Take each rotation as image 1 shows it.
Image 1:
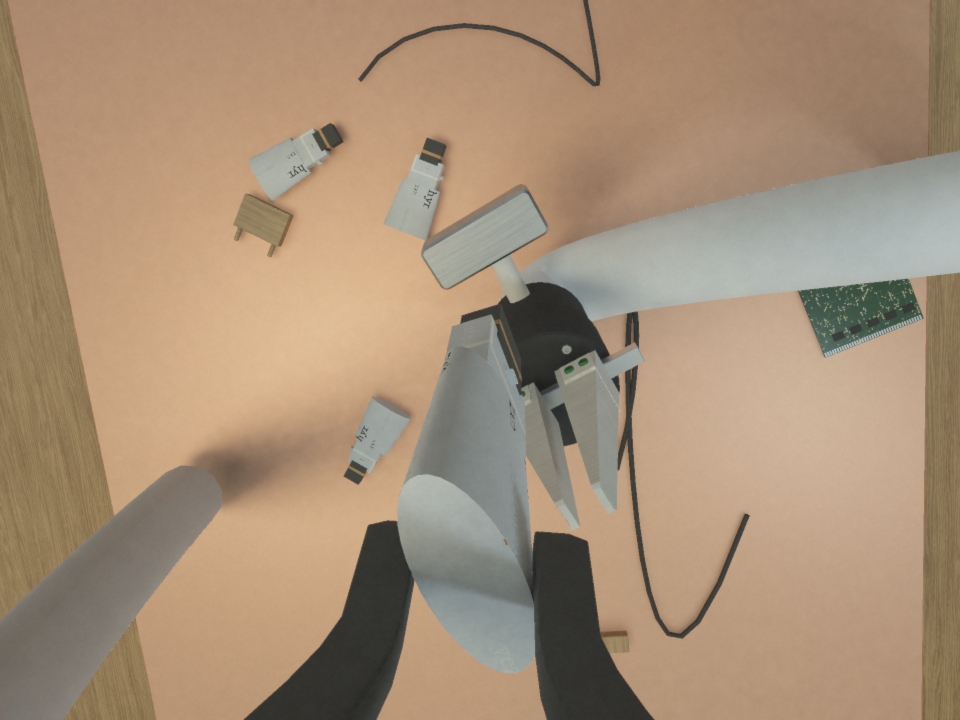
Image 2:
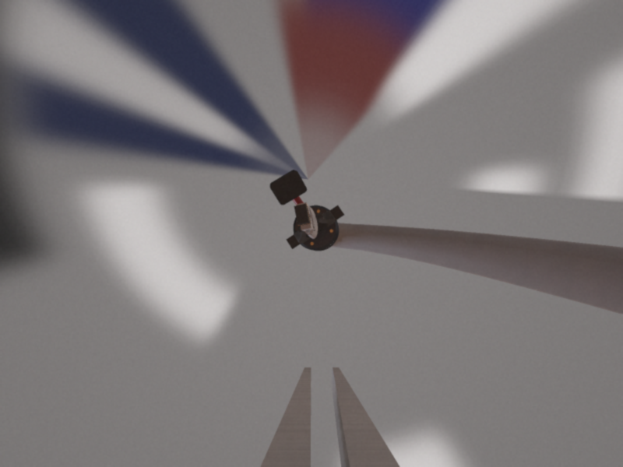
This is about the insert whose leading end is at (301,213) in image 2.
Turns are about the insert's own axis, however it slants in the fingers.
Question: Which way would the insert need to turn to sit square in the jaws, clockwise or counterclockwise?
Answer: clockwise
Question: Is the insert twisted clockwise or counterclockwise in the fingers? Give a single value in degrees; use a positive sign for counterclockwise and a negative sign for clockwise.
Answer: 22
